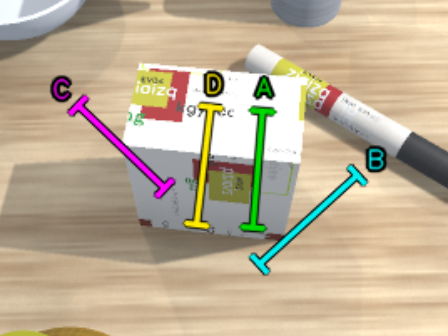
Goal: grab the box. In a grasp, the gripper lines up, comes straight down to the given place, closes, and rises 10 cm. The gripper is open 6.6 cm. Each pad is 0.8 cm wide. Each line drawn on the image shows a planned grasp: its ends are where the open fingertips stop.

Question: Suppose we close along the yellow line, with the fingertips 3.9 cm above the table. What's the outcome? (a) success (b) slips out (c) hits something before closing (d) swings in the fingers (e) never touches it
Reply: a
